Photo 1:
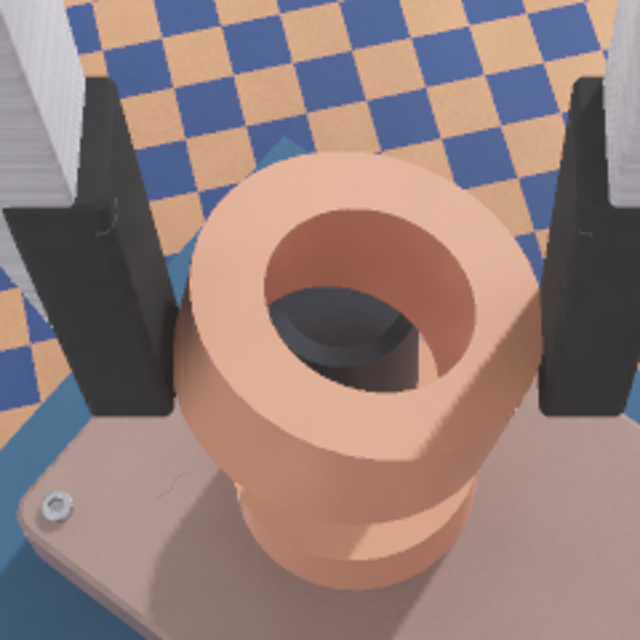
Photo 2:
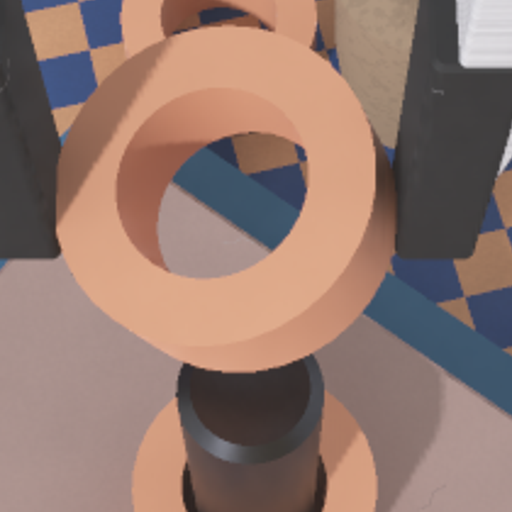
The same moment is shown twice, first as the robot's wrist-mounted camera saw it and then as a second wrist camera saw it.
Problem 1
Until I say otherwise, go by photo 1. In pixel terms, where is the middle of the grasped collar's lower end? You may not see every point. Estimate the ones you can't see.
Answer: (340, 371)

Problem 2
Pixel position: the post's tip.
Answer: (342, 291)

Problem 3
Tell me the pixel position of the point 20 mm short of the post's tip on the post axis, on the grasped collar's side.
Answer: (336, 200)

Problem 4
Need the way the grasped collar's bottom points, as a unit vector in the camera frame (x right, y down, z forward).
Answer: [-0.24, 0.49, 0.84]

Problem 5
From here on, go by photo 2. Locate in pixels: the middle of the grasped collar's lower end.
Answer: (245, 219)

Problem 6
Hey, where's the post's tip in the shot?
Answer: (250, 387)

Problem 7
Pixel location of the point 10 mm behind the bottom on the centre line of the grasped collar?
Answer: (220, 192)

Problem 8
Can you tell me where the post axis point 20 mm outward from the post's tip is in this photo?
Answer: (247, 326)

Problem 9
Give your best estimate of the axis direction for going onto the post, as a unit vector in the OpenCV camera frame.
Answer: [0.00, 0.40, 0.92]

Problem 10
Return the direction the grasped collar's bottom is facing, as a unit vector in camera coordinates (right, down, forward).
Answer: [0.24, 0.27, 0.93]

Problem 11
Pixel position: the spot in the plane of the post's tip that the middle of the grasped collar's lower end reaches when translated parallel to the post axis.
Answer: (247, 262)

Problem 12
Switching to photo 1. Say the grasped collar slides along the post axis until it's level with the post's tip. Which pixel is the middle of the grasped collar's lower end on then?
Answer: (344, 418)

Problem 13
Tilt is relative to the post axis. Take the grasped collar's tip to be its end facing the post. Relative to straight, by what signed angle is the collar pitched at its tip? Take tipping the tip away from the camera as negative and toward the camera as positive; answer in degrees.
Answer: +5.8°

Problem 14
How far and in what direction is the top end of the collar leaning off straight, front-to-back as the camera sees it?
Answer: 5.8° away from the camera

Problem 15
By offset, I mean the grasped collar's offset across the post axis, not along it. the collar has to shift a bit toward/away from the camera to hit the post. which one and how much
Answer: away, 15.1 mm

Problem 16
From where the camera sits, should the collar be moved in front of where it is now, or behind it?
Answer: behind

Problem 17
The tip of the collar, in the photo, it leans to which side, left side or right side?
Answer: left

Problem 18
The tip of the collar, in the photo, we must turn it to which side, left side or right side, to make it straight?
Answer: right
